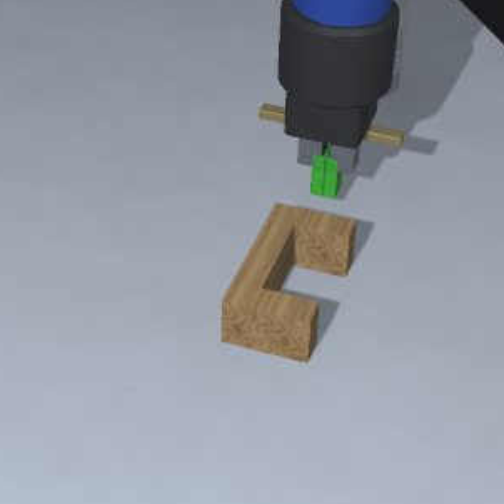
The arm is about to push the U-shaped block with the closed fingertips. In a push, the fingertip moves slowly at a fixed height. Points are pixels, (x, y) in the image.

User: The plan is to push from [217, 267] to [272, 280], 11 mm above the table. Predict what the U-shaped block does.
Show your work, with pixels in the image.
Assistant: In the image, it goes mostly right.
The center of mass is at [280, 276]. Projected to the push's height, it's at [280, 281].
The push's line passes through the center of mass.
Pushing right, through the center of mass, slides it with almost no turn.
Answer: It slides along with almost no turn.
